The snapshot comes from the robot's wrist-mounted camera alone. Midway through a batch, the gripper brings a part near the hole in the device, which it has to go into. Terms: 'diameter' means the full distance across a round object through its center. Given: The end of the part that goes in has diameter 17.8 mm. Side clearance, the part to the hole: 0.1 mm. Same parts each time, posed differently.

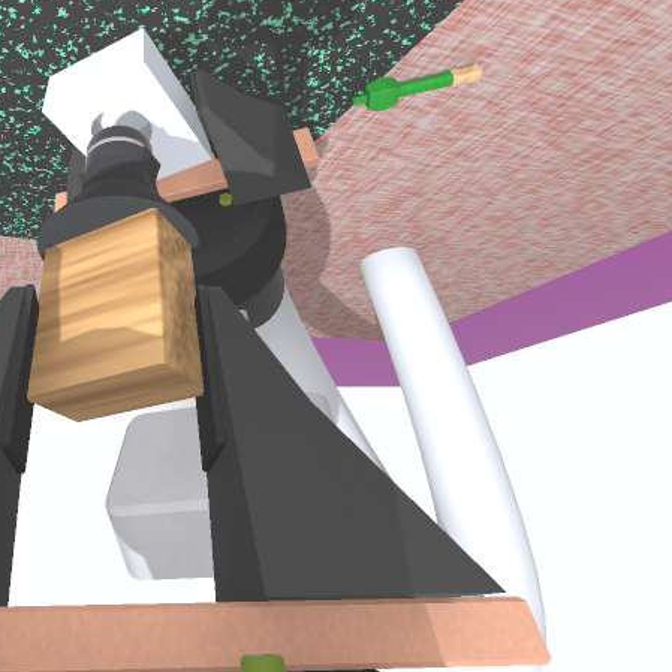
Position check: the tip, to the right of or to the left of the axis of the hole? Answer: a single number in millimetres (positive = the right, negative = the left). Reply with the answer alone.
-0.3

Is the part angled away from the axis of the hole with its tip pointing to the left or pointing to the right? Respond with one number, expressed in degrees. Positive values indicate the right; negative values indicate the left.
-1

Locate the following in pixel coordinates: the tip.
[119, 146]

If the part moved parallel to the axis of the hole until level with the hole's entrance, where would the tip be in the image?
[121, 122]

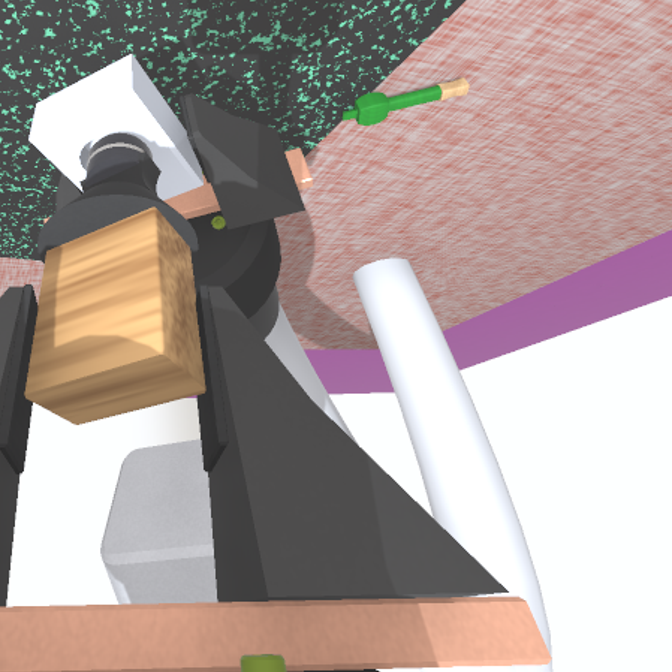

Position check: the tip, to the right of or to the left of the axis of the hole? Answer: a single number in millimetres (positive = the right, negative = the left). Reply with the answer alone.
2.6

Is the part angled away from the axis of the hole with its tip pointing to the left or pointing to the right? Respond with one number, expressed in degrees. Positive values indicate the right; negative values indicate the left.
0

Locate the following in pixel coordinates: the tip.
[120, 154]

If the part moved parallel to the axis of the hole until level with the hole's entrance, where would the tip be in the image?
[120, 149]

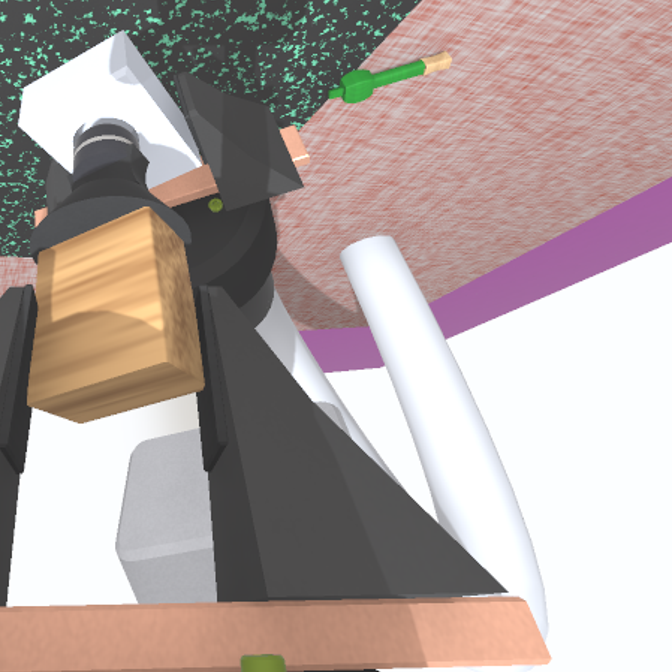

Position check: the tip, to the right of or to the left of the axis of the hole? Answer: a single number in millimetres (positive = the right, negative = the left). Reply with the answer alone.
0.1

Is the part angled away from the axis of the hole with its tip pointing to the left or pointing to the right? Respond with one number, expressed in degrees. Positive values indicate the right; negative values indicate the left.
0

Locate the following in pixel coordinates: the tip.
[106, 145]

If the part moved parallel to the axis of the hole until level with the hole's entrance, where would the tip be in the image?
[106, 142]

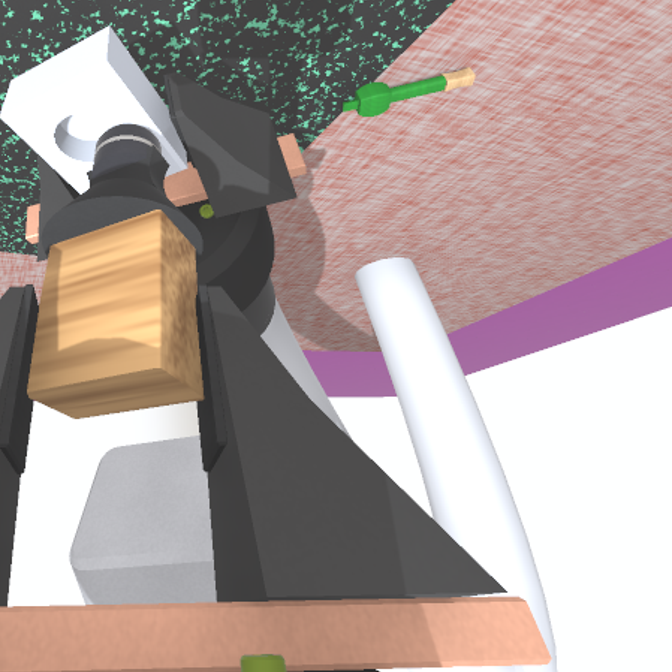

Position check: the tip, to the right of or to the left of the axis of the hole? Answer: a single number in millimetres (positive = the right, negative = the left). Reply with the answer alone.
11.3

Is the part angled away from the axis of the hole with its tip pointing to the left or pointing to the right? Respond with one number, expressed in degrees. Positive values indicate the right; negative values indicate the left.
2

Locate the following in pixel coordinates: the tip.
[129, 145]

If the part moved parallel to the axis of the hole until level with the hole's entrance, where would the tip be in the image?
[129, 144]

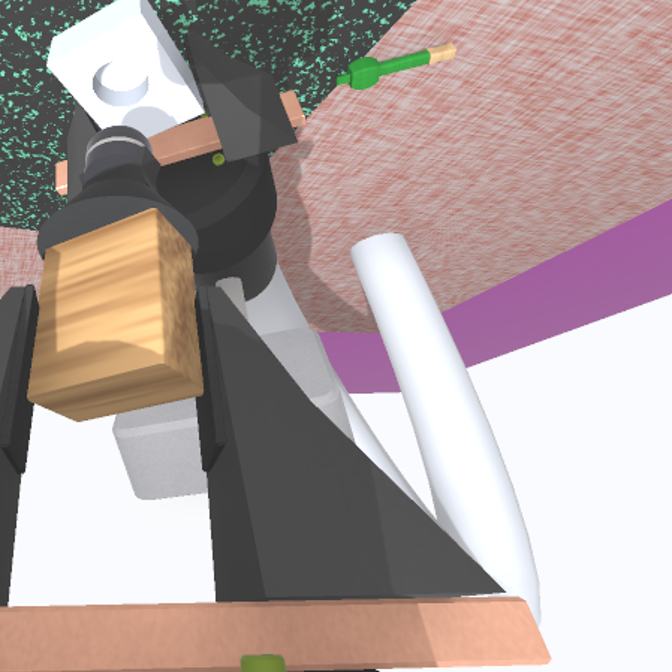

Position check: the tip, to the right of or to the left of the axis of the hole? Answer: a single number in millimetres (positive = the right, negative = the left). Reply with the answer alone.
0.0

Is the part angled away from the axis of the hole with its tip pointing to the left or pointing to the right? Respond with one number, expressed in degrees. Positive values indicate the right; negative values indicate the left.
0

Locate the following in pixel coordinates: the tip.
[119, 146]

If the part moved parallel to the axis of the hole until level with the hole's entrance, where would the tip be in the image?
[120, 84]

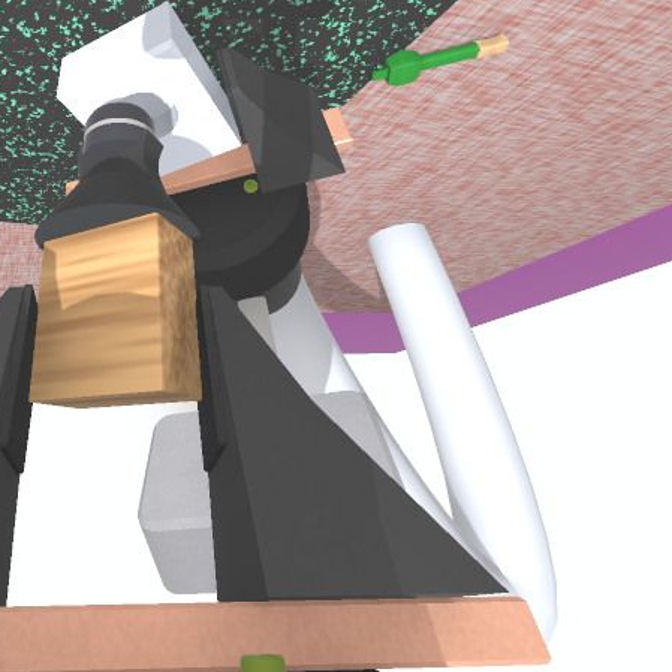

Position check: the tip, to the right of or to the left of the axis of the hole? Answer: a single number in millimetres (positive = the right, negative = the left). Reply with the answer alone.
-6.4

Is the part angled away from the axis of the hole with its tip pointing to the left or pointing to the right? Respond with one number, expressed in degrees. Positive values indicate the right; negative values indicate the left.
0

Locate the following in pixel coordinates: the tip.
[120, 121]

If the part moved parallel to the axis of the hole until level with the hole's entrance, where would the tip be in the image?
[120, 111]

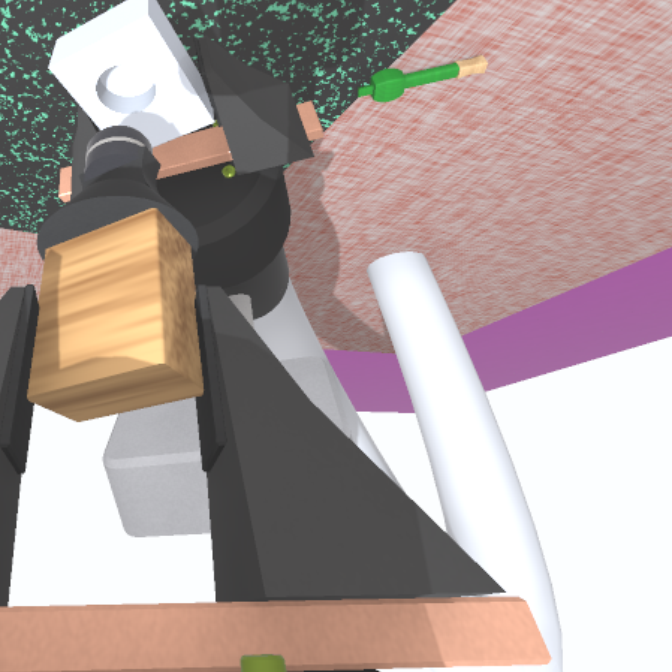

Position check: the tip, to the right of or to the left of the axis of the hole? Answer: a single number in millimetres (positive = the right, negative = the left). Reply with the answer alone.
-0.3

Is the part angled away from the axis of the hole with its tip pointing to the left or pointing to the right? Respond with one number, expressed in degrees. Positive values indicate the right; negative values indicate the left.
-3

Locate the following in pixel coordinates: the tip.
[119, 146]

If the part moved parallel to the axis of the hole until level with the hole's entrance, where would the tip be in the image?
[124, 100]

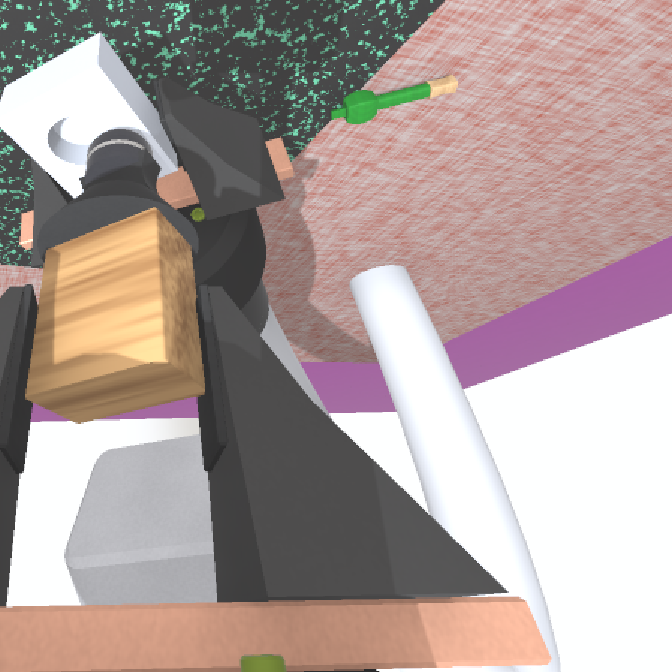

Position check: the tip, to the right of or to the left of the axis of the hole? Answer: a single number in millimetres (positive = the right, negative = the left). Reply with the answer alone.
11.1

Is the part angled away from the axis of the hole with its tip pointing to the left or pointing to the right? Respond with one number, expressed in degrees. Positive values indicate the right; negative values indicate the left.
0

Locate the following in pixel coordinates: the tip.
[120, 150]

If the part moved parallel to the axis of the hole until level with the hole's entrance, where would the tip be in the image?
[120, 143]
